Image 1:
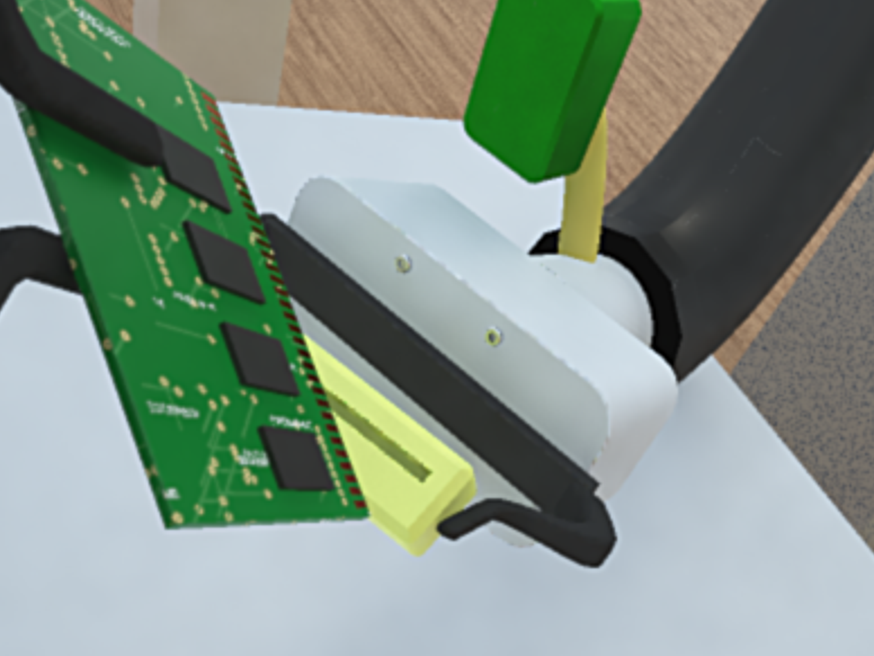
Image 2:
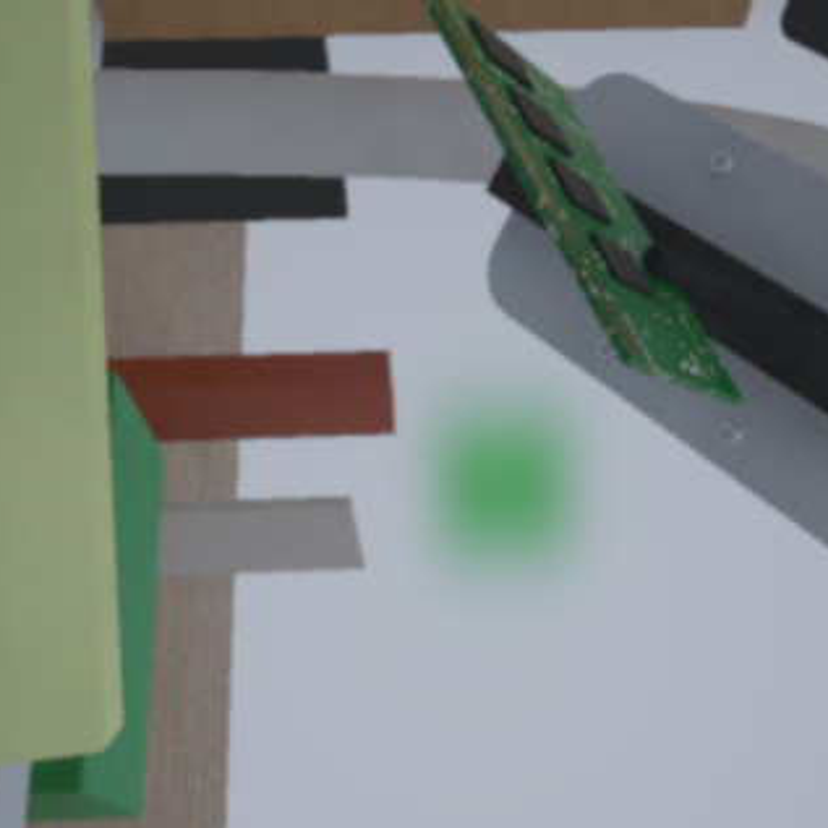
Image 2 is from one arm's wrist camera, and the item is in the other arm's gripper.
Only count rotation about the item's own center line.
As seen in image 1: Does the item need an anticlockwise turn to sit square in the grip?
no

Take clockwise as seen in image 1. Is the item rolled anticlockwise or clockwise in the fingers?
anticlockwise

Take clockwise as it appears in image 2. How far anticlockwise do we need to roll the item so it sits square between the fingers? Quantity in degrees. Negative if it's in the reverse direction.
23

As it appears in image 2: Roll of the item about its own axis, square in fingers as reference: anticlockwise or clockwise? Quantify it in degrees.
23° clockwise
